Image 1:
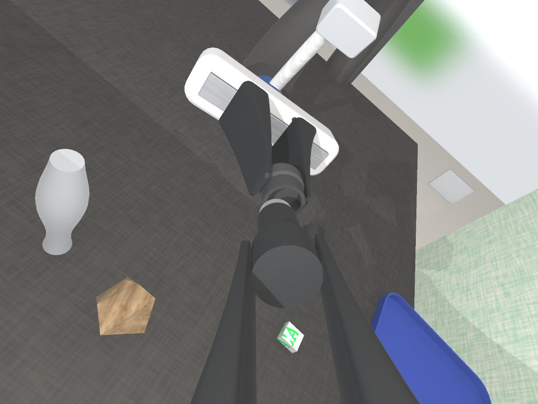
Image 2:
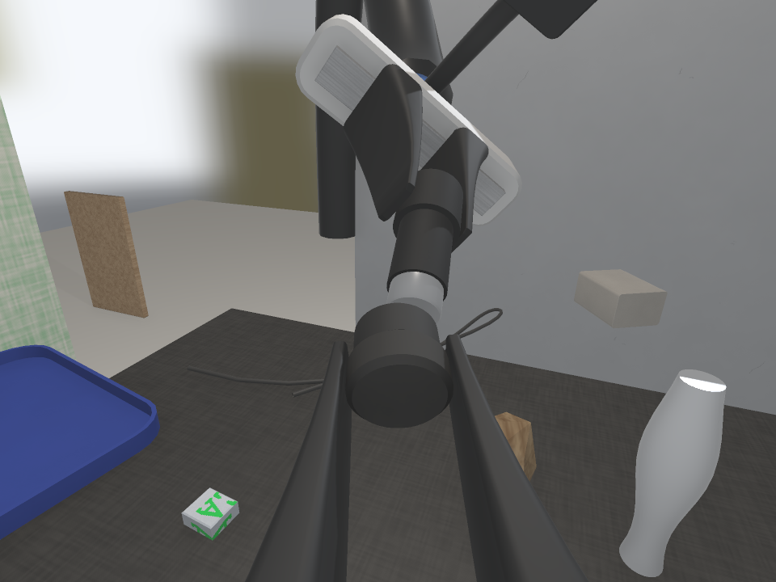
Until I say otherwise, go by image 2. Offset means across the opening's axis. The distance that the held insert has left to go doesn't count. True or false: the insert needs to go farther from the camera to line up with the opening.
False
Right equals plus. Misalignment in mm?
5.9 mm
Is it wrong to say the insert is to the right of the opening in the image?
No
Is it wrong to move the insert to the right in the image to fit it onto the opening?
Yes
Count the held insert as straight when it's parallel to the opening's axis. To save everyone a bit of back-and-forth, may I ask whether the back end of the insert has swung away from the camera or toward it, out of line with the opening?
Toward
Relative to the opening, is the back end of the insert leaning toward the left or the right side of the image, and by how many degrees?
Toward the right side, 12 degrees
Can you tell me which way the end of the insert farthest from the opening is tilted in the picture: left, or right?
Right
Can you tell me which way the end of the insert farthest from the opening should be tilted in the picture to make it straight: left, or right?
Left
